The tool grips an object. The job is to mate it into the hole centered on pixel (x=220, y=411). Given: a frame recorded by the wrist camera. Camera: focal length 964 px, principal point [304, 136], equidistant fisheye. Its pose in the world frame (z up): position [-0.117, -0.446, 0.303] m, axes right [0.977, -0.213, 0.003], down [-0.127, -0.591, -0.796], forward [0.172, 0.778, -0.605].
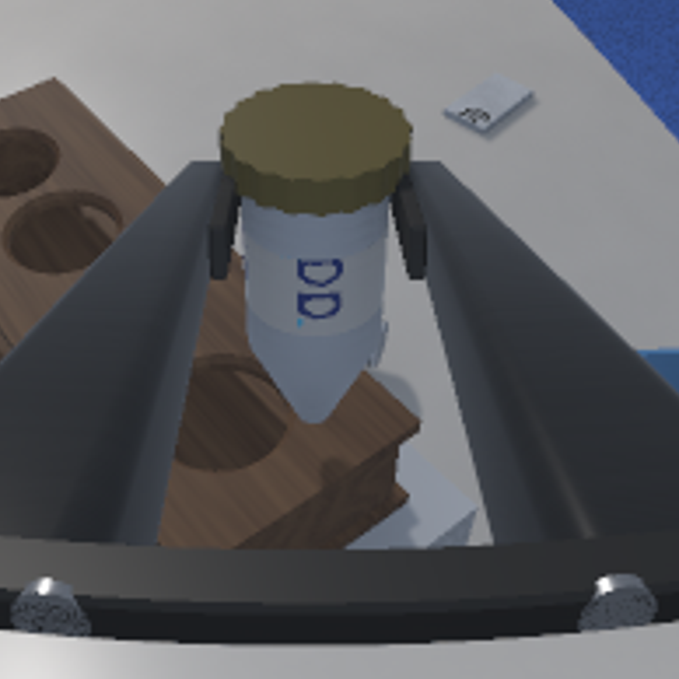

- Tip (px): [313, 412]
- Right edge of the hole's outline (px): [288, 408]
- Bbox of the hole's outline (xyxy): [152, 359, 288, 467]
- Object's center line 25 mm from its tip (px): [314, 323]
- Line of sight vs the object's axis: 42.5°
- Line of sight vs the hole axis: 36.7°
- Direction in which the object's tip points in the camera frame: [0.00, 0.86, 0.52]
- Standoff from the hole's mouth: 7 mm
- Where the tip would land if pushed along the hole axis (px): [313, 431]
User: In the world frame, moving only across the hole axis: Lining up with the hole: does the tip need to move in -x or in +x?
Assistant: -x
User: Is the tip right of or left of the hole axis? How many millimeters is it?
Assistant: 20 mm right
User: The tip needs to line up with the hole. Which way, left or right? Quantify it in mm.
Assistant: 20 mm left
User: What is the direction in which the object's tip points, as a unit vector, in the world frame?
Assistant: [-0.02, -0.10, -0.99]
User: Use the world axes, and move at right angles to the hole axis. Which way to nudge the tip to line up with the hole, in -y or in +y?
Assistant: +y
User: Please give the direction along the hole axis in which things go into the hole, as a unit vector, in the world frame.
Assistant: [0.00, 0.00, -1.00]
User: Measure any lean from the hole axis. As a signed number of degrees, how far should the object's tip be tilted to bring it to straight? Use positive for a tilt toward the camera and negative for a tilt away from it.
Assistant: -6.1°
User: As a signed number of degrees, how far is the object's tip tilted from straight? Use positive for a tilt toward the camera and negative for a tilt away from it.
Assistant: +6.1°
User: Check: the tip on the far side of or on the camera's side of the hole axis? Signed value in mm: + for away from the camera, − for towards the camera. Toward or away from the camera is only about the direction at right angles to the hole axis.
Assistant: -7
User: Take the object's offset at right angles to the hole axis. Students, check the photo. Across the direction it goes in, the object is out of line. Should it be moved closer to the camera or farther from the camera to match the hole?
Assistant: Farther
